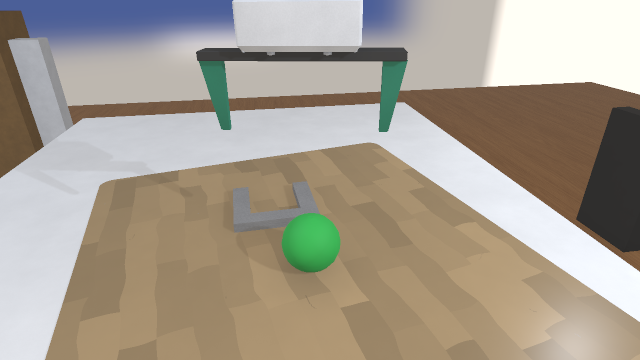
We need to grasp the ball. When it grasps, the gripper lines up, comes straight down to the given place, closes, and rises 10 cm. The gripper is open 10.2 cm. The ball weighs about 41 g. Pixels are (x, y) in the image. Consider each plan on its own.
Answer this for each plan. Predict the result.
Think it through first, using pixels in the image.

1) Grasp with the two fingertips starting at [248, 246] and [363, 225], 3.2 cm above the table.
Way in: clear.
The fingers overlap it by 1.9 cm from their tips.
Width at the pads: 4.8 cm
Once gripped, the pads press on it about 10° from head-on.
Weight: about 41 g
Center of mass: [311, 242], 0.2 cm horizontally from the middle of where it's gripped
The pads can hold that.
Answer: It's held firmly, and lifts cleanly.

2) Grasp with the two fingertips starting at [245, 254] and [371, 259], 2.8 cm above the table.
Way in: clear.
The fingers overlap it by 0.9 cm from their tips.
They only catch its edge, so the first finger pushes it aside.
Answer: A finger catches its edge, and pushes it aside.

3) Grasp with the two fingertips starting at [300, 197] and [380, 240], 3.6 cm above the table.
Way in: clear.
Between the pads: nothing. They close 0.8 cm to the side of it.
Answer: The fingers miss it, and close on air.

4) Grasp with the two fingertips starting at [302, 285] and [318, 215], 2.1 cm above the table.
Way in: clear.
The fingers overlap it by 2.9 cm from their tips.
Width at the pads: 5.0 cm
Once gripped, the pads press on it head-on.
Weight: about 41 g
Center of mass: [311, 242], 0.1 cm horizontally from the middle of where it's gripped
The pads can hold that.
Answer: It's held firmly, and lifts cleanly.

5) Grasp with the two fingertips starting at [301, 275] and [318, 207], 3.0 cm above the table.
Way in: clear.
The fingers overlap it by 2.0 cm from their tips.
Width at the pads: 4.8 cm
Once gripped, the pads press on it about 10° from head-on.
Weight: about 41 g
Center of mass: [311, 242], 0.0 cm horizontally from the middle of where it's gripped
The pads can hold that.
Answer: It's held firmly, and lifts cleanly.
